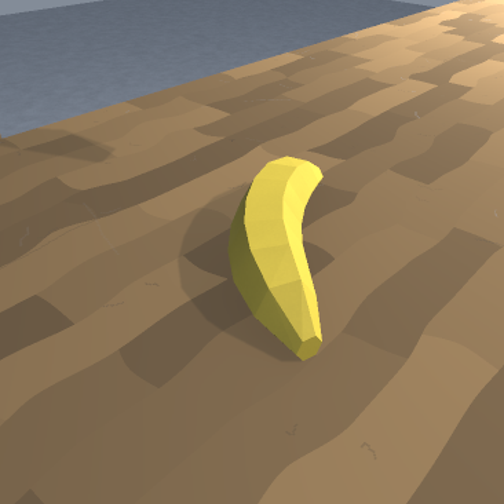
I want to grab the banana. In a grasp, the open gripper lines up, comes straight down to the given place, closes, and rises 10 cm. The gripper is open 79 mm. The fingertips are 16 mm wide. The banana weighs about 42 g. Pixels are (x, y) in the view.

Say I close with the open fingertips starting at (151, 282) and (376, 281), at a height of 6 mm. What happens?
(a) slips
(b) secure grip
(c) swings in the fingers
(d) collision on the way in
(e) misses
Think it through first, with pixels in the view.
Way in: clear.
The fingers overlap it by 17 mm from their tips.
Width at the pads: 29 mm
Once gripped, the pads press on it head-on.
Weight: about 42 g
Center of mass: (276, 226), 29 mm horizontally from the middle of where it's gripped
The pads can hold that.
Answer: b
